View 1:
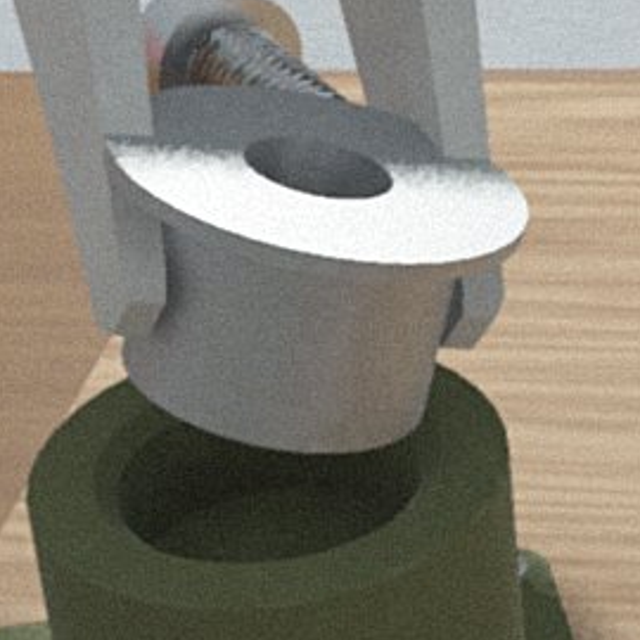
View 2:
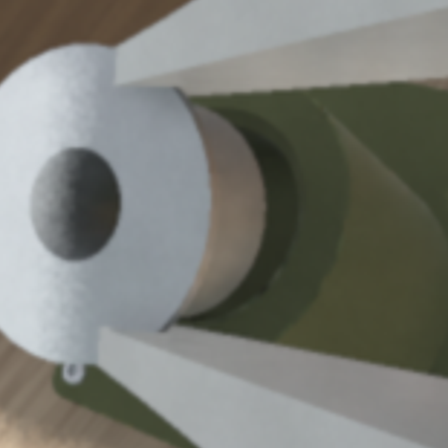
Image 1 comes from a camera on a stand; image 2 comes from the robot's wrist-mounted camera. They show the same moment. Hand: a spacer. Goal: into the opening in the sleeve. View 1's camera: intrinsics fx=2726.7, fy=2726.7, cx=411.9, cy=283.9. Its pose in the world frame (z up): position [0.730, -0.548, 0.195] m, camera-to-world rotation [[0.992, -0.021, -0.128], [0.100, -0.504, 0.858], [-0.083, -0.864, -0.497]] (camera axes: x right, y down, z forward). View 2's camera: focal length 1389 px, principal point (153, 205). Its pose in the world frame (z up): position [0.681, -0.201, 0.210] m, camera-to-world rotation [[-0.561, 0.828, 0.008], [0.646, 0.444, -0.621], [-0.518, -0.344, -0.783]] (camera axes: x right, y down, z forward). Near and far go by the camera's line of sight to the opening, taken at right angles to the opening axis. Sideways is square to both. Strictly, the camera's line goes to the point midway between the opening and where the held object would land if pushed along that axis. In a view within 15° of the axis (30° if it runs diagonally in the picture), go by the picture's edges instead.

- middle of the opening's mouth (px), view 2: (198, 216)
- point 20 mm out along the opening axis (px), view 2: (126, 167)
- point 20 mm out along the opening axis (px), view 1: (244, 288)
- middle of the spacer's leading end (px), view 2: (171, 210)
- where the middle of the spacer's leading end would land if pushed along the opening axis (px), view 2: (201, 230)

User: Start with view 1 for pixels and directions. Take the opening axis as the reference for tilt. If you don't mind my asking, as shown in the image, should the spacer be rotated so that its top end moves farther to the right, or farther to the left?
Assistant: Its top end should move 18° farther to the left.

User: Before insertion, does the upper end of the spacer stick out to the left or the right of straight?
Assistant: right
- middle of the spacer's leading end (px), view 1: (273, 376)
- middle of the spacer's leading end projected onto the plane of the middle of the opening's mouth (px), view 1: (282, 449)
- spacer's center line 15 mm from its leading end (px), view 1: (302, 240)
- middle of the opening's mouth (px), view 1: (267, 460)

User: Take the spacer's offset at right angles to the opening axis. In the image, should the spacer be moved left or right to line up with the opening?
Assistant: Left

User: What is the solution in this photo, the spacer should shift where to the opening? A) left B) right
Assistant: A

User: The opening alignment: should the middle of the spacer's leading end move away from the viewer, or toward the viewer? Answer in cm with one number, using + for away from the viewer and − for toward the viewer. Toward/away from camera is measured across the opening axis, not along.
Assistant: -0.2

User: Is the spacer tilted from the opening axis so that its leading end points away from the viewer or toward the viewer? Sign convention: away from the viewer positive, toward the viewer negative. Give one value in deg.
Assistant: -4
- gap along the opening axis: 0.9 cm
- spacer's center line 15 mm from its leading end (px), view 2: (109, 206)
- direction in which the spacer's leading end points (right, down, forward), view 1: [-0.21, 0.90, 0.39]

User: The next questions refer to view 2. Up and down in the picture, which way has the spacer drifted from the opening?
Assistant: Down

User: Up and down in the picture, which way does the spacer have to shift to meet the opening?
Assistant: Up
